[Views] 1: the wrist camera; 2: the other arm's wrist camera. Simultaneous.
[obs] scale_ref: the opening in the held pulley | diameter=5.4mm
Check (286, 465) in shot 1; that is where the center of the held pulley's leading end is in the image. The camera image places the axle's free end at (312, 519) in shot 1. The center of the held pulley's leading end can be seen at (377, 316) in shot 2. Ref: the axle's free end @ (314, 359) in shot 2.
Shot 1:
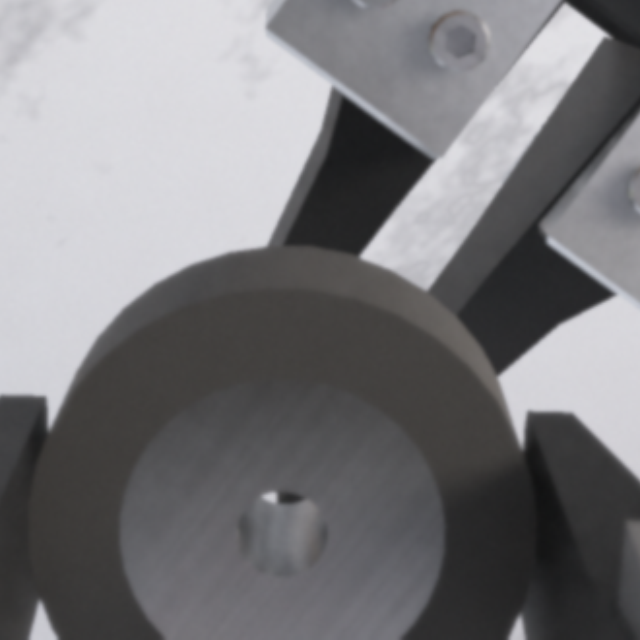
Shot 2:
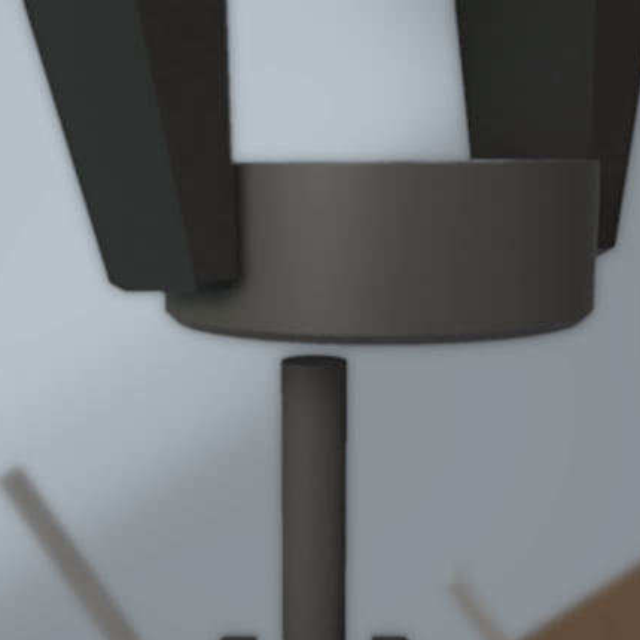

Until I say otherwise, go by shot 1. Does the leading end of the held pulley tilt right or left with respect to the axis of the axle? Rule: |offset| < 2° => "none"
none
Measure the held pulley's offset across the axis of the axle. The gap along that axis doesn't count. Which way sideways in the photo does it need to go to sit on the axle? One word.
right
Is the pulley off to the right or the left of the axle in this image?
The left
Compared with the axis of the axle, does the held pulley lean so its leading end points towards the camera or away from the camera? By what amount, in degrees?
towards, 1°
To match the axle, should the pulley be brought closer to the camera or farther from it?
Farther
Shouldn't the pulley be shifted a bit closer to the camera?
No
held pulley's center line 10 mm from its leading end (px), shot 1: (282, 528)
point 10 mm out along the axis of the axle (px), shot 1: (313, 580)
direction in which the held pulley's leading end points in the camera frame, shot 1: [0.01, -0.17, 0.99]
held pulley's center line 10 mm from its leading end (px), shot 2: (377, 174)
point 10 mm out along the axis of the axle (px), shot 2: (314, 225)
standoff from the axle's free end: 4 mm
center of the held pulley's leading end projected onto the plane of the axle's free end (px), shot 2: (376, 368)
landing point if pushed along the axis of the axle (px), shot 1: (286, 446)
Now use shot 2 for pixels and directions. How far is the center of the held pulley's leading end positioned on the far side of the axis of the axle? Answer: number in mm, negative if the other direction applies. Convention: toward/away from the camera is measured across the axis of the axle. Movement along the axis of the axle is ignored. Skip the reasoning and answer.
-3
